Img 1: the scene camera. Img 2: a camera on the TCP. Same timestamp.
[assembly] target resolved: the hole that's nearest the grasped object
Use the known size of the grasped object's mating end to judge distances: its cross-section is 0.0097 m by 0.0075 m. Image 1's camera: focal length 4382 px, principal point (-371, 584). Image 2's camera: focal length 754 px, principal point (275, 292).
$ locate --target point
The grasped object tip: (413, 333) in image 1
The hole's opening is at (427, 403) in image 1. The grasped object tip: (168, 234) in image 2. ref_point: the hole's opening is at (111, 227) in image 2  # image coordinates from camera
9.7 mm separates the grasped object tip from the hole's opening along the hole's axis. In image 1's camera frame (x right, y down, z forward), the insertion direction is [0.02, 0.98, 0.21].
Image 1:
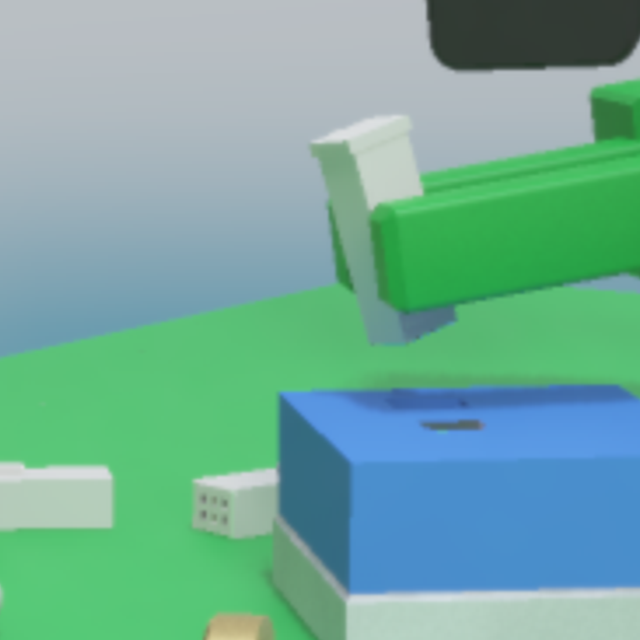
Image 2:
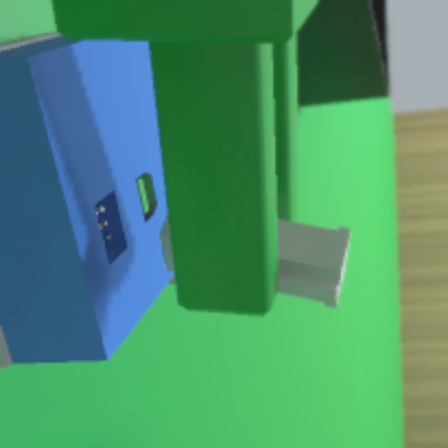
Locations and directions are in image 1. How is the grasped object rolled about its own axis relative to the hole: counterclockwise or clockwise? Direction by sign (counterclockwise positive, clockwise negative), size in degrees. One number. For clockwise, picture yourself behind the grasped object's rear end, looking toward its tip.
31

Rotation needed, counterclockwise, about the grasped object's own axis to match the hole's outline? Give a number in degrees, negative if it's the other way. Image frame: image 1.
-31

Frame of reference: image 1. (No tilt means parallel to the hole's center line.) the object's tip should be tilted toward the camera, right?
yes

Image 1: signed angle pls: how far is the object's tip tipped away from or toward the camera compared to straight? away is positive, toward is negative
+3°

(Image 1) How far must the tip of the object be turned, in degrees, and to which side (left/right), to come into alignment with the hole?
16 degrees, left

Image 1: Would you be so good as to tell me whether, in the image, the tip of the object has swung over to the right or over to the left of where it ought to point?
It has swung 16° over to the right.

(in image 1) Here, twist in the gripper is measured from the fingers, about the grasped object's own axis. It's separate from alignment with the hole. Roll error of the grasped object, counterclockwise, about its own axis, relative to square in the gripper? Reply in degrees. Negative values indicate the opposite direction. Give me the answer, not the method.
25

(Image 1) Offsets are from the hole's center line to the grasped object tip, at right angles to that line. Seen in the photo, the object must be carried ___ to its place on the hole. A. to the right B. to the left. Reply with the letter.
A

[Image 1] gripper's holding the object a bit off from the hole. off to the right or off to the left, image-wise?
to the left
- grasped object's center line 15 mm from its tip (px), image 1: (385, 229)
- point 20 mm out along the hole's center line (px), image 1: (430, 258)
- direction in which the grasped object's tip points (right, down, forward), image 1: [0.29, 0.93, 0.20]
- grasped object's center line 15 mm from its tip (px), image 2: (257, 252)
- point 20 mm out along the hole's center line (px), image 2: (227, 218)
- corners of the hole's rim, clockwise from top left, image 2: (94, 204), (114, 189), (127, 247), (109, 265)
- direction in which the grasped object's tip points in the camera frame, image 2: [-0.97, -0.20, 0.11]
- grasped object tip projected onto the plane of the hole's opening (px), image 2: (114, 238)
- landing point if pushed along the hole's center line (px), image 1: (412, 403)

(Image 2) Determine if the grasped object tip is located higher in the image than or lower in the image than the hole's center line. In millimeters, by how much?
1.9 mm lower

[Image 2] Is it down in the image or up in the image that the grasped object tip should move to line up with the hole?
up
